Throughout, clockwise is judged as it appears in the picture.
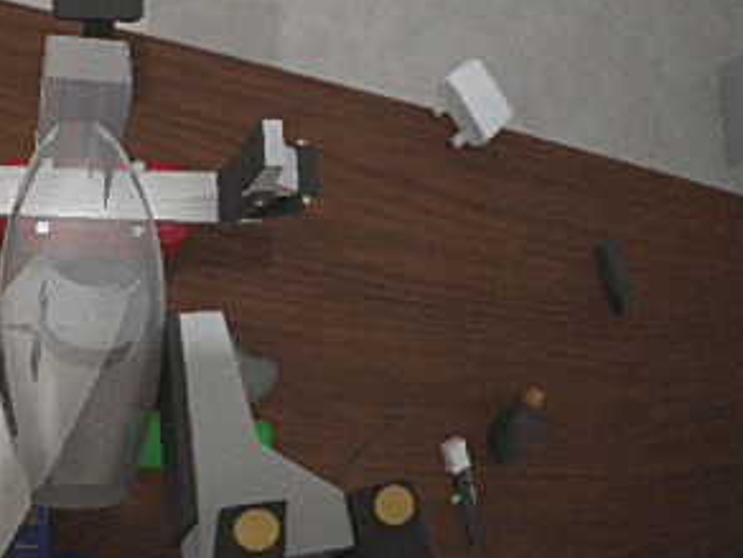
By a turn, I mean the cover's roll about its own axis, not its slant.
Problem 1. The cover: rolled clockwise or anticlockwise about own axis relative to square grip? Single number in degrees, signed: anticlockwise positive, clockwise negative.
-6

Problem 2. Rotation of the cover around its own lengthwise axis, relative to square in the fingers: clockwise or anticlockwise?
Clockwise
